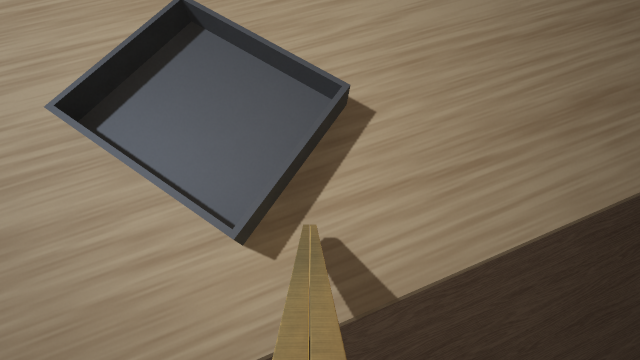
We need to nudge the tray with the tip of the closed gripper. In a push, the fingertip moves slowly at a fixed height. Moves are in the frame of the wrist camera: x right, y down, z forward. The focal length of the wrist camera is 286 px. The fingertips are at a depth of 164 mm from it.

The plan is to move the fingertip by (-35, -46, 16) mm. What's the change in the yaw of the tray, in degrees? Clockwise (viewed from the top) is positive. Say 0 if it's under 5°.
0

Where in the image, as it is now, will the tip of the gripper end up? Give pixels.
(254, 155)
